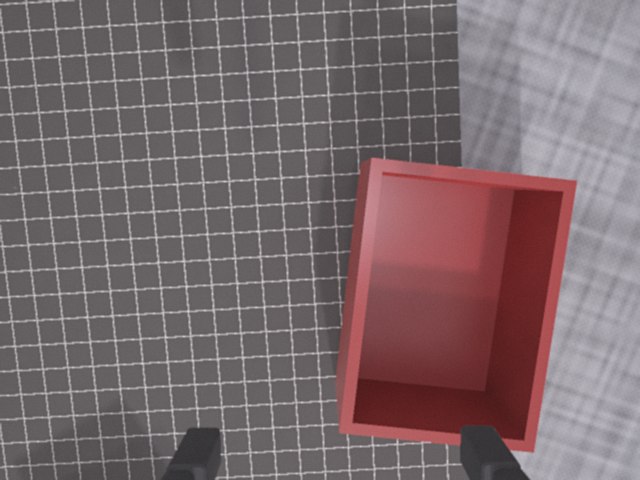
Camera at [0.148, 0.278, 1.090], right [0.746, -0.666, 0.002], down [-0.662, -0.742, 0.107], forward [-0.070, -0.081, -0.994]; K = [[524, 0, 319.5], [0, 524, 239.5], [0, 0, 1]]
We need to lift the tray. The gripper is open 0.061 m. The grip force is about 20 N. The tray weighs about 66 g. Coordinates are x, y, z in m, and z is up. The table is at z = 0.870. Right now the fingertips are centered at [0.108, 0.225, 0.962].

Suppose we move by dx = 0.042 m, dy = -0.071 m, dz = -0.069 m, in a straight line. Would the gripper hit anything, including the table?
Yes

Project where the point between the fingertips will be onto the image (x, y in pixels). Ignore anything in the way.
[533, 418]

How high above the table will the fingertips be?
0.023 m
